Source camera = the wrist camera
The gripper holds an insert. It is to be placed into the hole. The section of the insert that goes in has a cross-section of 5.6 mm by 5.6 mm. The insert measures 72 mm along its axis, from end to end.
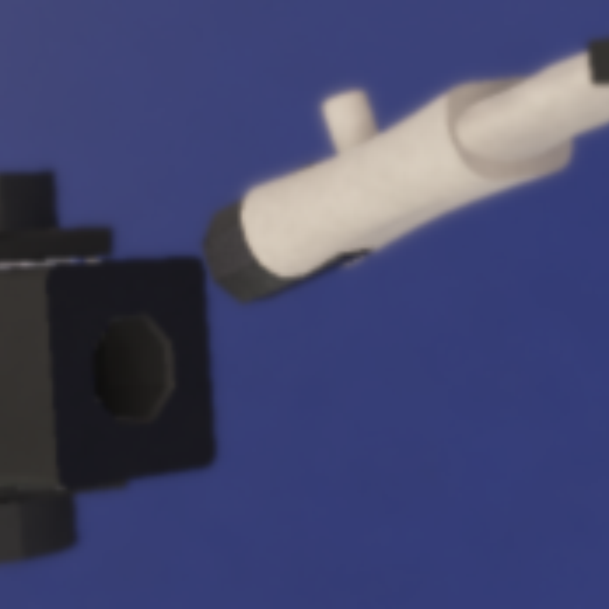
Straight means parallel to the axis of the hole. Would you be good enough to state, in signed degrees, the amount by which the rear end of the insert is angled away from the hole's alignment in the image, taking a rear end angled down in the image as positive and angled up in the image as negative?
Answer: -16°
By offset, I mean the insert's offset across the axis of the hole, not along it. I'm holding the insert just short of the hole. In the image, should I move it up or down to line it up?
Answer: down
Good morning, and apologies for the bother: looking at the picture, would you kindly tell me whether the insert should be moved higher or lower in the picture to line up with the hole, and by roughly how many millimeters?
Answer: Lower, by 6.5 mm
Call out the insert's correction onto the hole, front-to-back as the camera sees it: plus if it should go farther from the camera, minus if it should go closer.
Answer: +1.6 mm
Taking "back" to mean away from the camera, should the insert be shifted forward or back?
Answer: back
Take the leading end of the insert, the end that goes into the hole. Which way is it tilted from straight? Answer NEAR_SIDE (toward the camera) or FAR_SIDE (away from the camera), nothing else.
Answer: FAR_SIDE
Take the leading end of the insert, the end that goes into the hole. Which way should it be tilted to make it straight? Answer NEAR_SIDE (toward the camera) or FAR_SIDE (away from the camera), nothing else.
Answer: NEAR_SIDE
